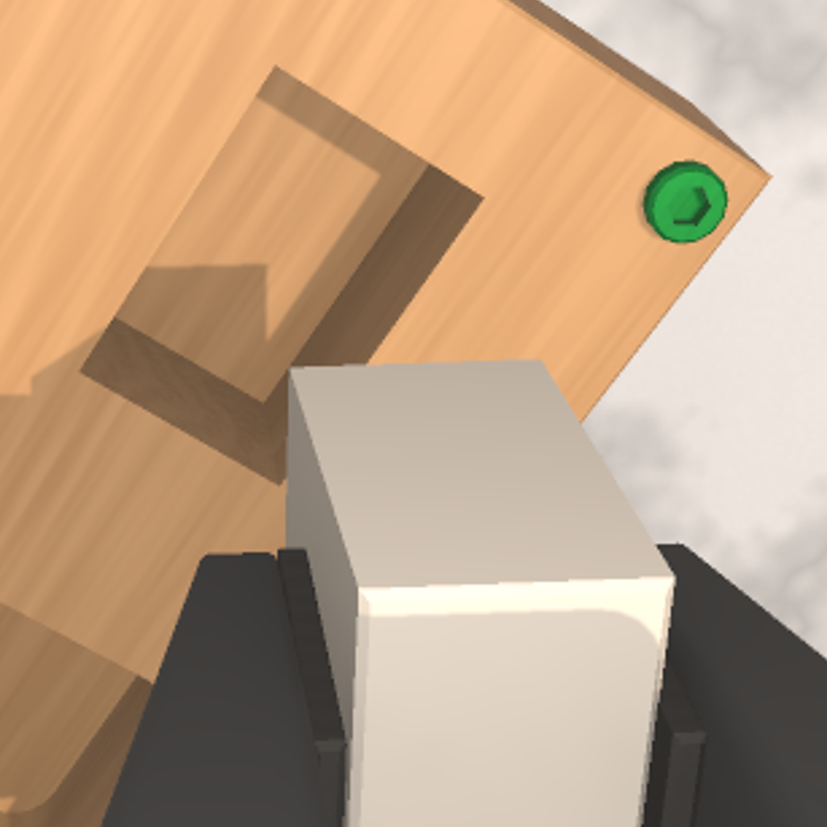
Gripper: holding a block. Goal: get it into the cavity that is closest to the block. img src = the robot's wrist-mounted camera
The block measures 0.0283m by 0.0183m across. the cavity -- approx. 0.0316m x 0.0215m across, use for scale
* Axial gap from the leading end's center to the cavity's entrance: 30.0 mm
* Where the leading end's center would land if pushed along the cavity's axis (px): [358, 388]
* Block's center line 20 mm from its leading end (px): [454, 669]
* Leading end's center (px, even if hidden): [404, 534]
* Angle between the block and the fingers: 2°

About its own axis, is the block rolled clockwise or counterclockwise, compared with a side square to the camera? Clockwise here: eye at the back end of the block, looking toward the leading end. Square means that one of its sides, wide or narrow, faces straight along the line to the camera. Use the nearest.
Clockwise
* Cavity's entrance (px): [277, 286]

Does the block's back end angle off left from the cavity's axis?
No

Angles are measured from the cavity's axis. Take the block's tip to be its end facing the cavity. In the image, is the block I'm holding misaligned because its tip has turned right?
No
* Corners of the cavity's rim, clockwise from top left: [275, 64], [484, 197], [279, 486], [78, 371]

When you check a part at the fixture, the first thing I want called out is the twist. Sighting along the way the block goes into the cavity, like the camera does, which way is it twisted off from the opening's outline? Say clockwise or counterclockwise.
counterclockwise

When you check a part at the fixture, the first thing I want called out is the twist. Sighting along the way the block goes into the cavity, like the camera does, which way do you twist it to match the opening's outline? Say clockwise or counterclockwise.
clockwise
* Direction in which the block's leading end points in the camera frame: [-0.05, -0.48, 0.88]

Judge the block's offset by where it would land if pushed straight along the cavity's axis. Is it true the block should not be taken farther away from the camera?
Yes

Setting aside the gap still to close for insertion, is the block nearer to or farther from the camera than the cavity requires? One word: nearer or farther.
farther

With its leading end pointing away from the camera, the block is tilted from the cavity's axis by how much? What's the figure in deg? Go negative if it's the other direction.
-1
